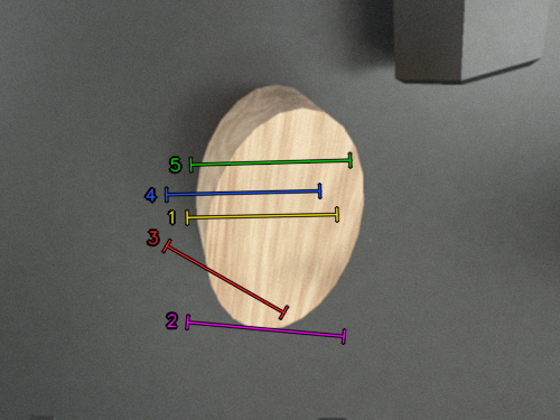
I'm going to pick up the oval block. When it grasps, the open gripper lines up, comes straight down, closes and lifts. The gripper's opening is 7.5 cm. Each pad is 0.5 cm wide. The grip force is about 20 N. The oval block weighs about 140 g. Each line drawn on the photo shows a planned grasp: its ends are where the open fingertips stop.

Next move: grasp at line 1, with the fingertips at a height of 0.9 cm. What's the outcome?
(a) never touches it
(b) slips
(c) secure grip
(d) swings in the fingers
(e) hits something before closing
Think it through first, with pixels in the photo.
Open fingertips: (187, 217) and (337, 214)
Way in: clear.
The fingers overlap it by 3.5 cm from their tips.
Width at the pads: 6.5 cm
Once gripped, the pads press on it head-on.
Weight: about 140 g
Center of mass: (270, 212), 0.8 cm horizontally from the middle of where it's gripped
The pads can hold that.
Answer: c
